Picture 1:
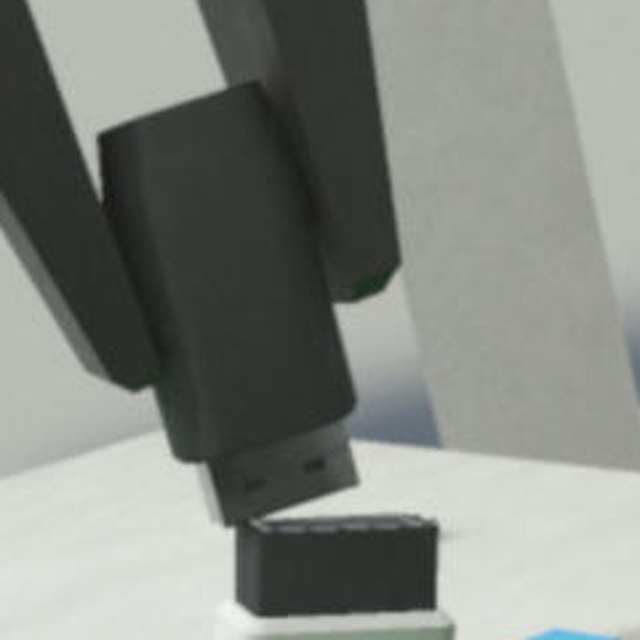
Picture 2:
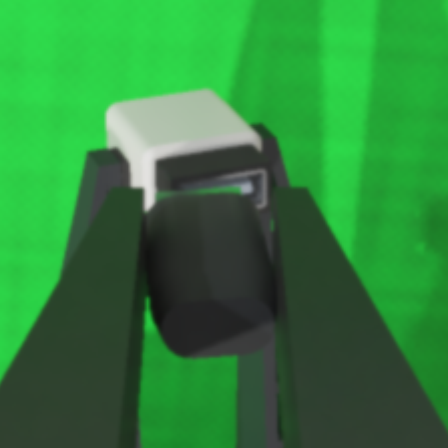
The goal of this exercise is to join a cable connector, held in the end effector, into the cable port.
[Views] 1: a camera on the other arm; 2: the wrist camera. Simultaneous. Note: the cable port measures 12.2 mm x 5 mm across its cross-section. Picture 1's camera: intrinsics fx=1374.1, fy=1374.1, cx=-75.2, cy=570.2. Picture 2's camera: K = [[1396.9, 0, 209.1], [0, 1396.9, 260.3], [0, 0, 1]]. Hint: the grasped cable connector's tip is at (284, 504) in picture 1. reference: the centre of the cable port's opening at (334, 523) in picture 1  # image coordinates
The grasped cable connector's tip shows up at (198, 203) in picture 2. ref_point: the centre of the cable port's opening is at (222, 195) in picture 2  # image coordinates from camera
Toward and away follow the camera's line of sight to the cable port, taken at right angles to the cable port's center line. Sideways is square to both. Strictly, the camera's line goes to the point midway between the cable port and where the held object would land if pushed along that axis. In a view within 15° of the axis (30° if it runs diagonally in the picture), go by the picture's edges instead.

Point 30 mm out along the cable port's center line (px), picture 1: (341, 152)
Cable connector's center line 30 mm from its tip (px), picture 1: (188, 150)
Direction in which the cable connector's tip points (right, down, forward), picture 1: [0.31, 0.93, 0.19]
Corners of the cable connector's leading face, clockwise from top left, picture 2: (154, 191), (240, 185), (241, 215), (156, 221)
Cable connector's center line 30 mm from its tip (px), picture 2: (215, 313)
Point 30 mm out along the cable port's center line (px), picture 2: (309, 294)
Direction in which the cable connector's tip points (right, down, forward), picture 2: [-0.08, -0.47, 0.88]
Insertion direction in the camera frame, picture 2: [-0.34, -0.44, 0.83]
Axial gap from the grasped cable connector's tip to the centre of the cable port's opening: 1.7 mm
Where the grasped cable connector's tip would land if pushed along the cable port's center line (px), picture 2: (194, 198)
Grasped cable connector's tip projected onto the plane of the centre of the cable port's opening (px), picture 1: (284, 524)

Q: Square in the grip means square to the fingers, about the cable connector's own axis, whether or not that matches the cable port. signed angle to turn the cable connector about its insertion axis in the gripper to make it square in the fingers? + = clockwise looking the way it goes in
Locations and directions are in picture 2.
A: +3°

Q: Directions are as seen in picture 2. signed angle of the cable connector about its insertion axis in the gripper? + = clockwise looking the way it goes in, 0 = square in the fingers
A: -3°

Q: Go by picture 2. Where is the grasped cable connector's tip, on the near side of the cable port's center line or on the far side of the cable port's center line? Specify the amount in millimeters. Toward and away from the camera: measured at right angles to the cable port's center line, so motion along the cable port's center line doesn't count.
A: Near side, 2.6 mm

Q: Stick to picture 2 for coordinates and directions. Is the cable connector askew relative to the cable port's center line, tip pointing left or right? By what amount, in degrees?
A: Right, 13°

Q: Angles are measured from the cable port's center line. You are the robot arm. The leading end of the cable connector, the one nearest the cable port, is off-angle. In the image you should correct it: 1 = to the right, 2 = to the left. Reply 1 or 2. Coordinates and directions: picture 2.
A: 2

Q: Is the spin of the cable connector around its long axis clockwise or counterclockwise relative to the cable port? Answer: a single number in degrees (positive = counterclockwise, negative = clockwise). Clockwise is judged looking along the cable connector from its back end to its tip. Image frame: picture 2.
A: 1
